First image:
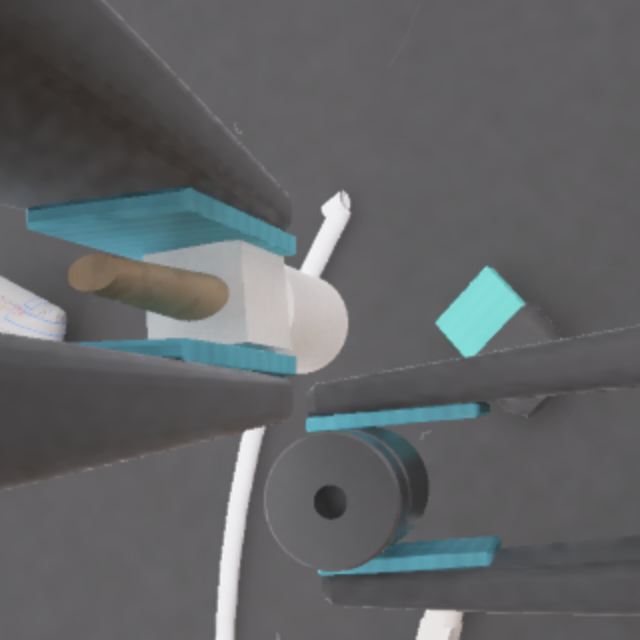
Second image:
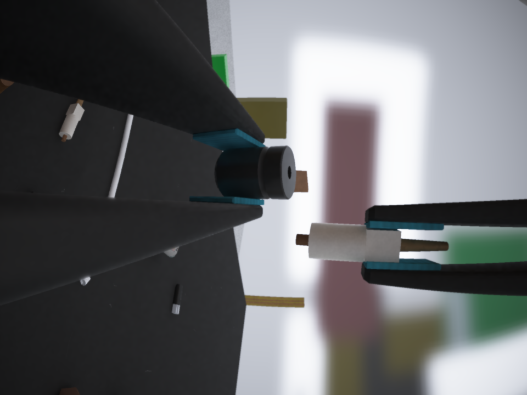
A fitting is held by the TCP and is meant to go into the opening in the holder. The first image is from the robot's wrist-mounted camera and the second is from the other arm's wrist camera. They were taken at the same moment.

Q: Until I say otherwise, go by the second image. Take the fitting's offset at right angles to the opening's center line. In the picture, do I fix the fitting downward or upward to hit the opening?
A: Fix it upward in the picture.

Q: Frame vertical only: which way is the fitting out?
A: Toward the bottom

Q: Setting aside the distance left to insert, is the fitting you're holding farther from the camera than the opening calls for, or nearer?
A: Nearer

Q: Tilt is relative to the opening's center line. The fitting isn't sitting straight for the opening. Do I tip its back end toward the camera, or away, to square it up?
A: Toward

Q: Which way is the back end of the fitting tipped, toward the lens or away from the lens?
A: Away from the lens

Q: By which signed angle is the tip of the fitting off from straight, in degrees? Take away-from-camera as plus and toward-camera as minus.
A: -4°
